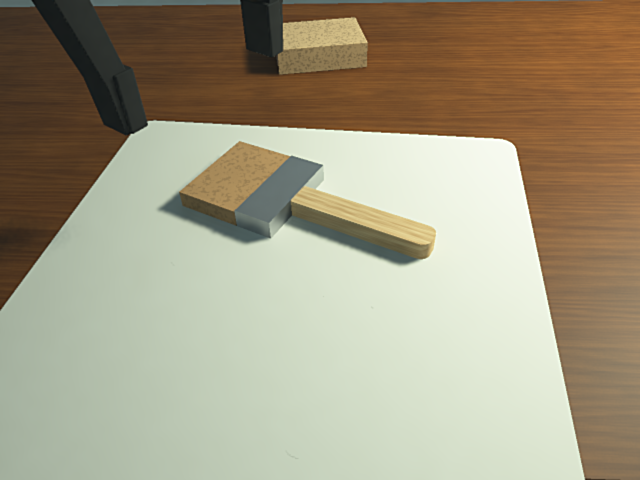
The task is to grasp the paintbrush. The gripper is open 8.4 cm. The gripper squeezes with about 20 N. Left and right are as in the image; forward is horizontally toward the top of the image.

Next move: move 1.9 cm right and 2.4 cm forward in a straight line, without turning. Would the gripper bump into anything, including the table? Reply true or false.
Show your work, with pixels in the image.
Path of the gripper's tip: [202, 83] to [245, 61]
Height above the table: 10.3 cm to 10.3 cm
Nothing is in the way.
Answer: false
